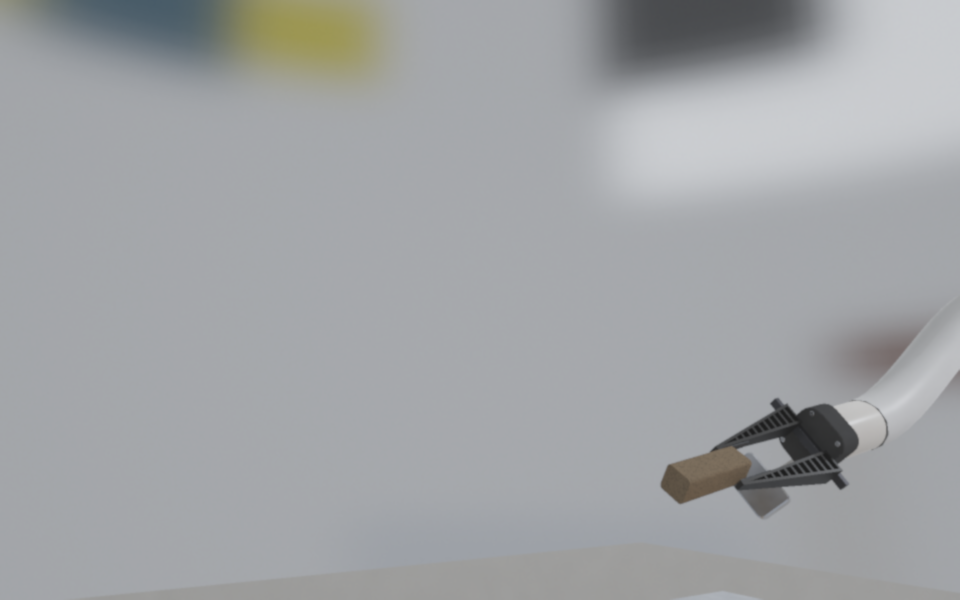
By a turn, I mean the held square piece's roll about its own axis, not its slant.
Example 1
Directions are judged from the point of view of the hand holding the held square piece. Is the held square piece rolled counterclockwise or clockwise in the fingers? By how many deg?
20° clockwise
